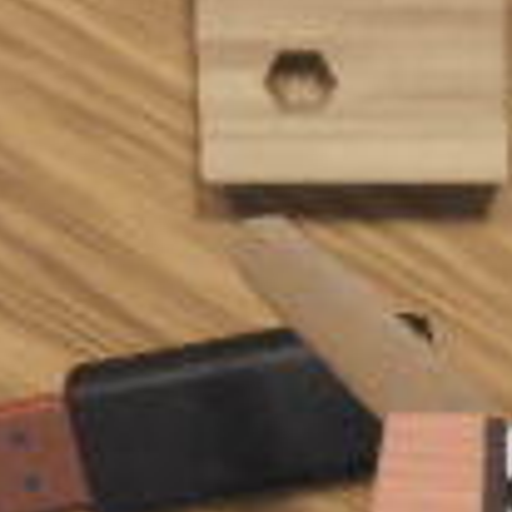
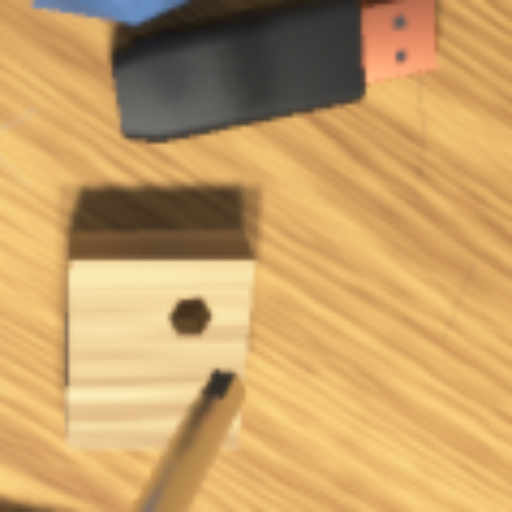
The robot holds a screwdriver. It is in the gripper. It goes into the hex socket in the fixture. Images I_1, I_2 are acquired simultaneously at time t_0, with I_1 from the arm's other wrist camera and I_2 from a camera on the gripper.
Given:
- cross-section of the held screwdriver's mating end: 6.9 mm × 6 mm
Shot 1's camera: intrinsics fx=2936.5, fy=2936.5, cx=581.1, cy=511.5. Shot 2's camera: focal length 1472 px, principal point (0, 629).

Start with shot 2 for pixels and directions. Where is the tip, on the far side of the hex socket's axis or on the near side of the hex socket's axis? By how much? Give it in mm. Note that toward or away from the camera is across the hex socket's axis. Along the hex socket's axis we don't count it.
6.2 mm to the near side
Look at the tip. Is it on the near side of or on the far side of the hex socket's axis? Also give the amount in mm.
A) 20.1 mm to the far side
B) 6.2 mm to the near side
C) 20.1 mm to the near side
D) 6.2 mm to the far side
B
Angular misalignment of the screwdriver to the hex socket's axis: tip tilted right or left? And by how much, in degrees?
19° right
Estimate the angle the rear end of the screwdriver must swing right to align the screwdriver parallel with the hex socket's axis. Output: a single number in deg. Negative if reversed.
+19
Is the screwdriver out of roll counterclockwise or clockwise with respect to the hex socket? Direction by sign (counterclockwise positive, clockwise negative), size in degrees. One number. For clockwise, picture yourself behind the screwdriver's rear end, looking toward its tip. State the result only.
-1
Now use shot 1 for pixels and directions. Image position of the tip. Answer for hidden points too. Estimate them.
(263, 248)
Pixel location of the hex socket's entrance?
(299, 83)
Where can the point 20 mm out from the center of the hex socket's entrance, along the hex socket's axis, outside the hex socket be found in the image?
(283, 124)
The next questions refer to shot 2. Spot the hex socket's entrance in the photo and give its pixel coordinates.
(190, 317)
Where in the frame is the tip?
(224, 388)
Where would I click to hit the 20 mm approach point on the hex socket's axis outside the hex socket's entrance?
(203, 366)
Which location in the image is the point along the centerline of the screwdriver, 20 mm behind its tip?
(192, 448)
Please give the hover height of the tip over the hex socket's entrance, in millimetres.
42.1
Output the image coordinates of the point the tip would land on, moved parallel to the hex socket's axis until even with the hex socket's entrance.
(194, 280)
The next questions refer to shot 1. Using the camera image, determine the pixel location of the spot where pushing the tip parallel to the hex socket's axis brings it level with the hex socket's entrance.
(299, 146)
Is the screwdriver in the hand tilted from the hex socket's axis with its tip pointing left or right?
Left
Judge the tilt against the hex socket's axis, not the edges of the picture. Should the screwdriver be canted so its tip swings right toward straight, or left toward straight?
Right
